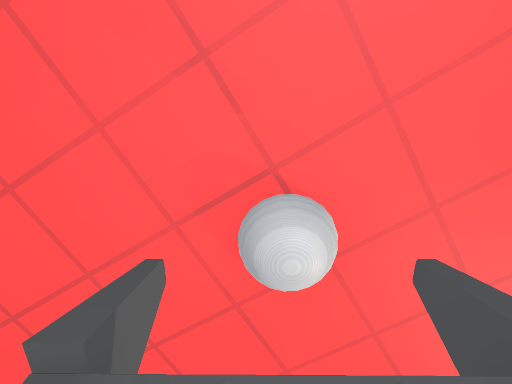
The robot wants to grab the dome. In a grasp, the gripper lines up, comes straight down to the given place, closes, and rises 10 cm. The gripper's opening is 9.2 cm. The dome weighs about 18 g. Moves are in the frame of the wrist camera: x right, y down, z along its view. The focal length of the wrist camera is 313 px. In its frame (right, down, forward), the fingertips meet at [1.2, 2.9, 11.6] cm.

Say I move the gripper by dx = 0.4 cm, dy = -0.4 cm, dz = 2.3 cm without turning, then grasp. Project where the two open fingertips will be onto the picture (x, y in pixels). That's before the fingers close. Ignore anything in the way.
[188, 247] and [396, 247]

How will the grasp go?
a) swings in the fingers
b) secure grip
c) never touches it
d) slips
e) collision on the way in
d
